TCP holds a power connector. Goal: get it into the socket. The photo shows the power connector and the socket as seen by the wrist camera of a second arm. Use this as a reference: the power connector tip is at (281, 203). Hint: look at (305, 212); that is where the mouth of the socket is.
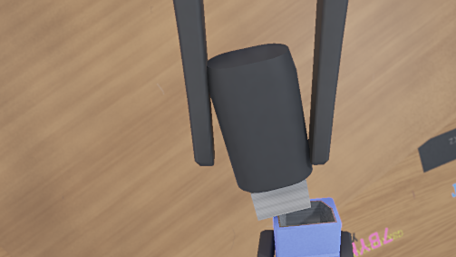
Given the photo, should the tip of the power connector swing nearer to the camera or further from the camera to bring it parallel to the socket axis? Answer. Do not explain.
Nearer
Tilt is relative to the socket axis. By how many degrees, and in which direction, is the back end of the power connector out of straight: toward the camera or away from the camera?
3°, toward the camera
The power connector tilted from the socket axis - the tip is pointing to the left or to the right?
Right
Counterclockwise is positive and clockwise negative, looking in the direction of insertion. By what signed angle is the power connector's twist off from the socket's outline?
+4°
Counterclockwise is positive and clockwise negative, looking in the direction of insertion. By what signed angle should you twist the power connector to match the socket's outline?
-4°
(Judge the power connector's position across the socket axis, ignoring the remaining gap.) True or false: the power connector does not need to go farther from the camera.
False
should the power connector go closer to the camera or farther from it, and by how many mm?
farther from the camera, 1.8 mm
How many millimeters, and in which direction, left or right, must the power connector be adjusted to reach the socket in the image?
7.8 mm, right
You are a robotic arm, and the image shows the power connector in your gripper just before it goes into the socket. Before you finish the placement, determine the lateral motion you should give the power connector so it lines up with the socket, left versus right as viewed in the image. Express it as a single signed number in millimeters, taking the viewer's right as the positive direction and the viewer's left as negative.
+7.8 mm
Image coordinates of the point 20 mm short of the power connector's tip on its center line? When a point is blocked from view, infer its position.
(269, 149)
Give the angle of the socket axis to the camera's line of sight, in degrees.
56°
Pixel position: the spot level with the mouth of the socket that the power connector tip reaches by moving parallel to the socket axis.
(282, 216)
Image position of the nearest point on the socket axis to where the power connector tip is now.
(305, 200)
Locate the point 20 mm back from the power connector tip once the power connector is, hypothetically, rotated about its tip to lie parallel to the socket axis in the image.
(278, 147)
